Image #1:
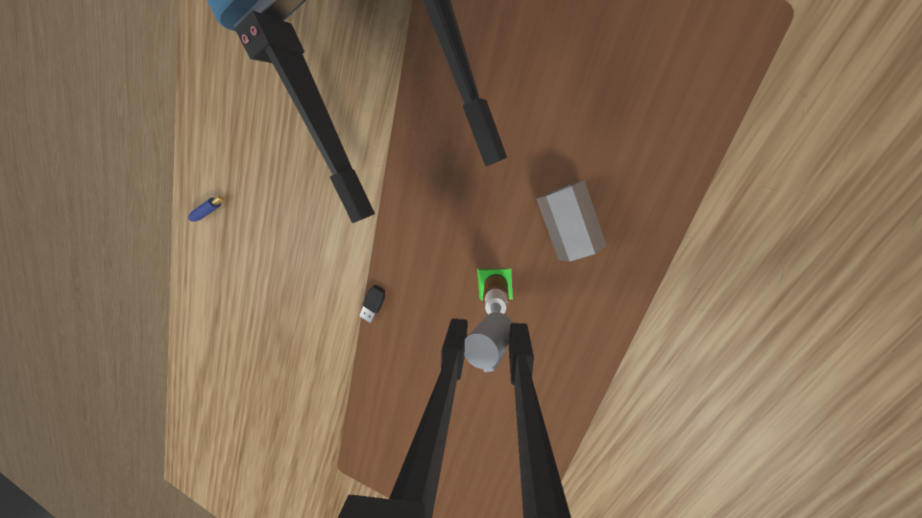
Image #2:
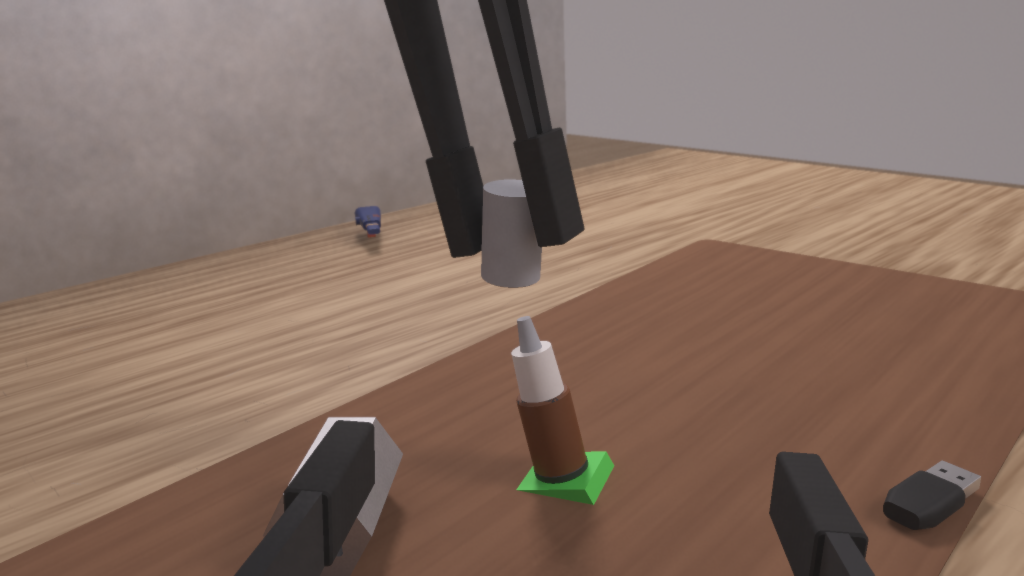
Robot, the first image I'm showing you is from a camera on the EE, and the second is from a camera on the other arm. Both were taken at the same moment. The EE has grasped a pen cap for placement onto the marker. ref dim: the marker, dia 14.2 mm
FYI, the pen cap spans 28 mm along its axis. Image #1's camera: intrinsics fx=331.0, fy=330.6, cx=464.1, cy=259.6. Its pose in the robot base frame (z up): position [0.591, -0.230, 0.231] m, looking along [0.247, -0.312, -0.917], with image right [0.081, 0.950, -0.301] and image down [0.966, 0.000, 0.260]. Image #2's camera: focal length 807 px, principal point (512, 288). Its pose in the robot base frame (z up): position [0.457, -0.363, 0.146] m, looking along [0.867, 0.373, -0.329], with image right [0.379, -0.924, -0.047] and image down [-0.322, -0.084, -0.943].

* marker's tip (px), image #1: (495, 314)
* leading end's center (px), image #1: (498, 327)
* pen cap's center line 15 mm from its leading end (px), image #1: (489, 339)
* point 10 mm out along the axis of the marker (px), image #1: (495, 321)
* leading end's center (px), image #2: (510, 276)
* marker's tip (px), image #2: (523, 318)
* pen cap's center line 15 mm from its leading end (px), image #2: (512, 230)
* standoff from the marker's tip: 13 mm
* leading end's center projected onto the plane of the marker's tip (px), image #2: (520, 317)
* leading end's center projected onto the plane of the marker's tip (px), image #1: (498, 317)

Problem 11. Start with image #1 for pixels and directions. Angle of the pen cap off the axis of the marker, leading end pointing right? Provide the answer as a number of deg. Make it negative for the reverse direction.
18

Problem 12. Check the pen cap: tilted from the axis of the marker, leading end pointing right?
yes

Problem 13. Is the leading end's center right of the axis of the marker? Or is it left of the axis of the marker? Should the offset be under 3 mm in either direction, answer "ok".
ok

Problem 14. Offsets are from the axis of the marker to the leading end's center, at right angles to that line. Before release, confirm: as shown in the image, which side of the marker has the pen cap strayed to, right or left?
Right

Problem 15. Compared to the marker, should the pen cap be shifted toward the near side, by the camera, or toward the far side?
Toward the near side, 2 mm.

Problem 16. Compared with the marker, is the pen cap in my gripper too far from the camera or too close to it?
It's too far from the camera.

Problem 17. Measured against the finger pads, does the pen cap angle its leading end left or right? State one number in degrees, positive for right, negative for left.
18
